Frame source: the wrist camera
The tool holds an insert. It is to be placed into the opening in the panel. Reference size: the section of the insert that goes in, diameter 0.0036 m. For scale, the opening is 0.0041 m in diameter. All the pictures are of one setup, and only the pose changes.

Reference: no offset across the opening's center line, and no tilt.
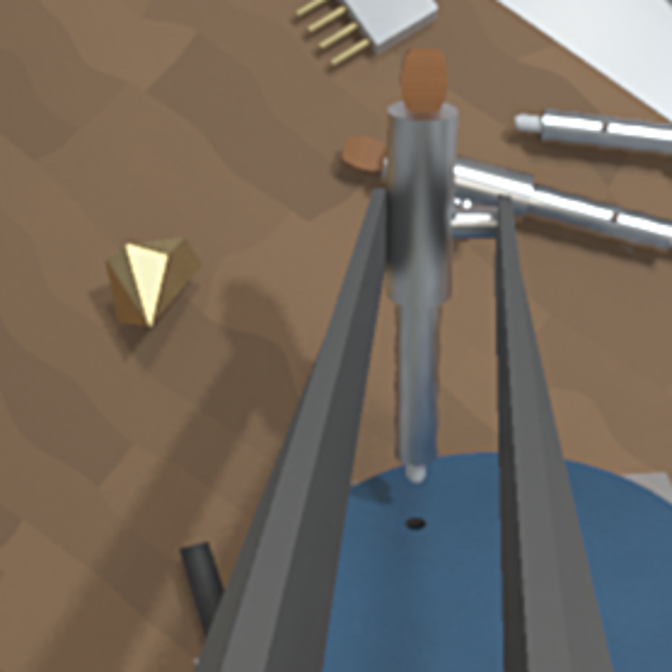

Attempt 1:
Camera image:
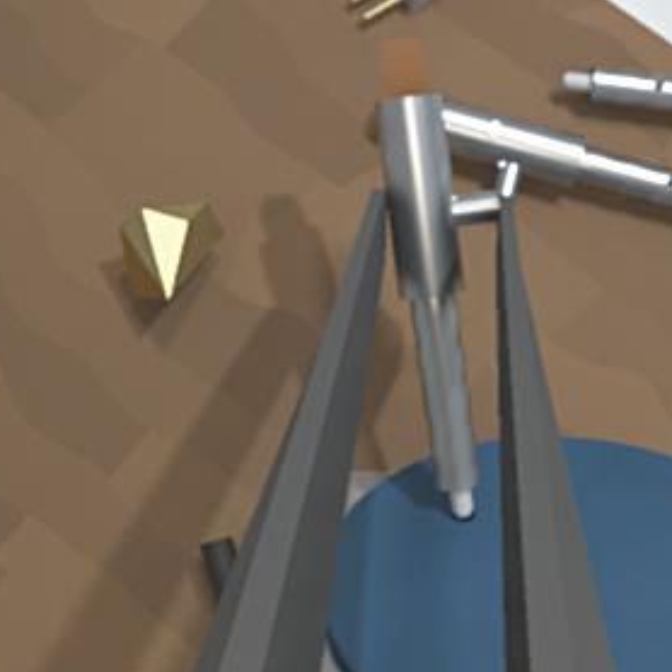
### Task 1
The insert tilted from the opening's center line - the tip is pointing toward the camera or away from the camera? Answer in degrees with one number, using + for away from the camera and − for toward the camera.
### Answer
-18
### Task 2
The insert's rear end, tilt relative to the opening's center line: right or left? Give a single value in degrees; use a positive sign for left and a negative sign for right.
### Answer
10
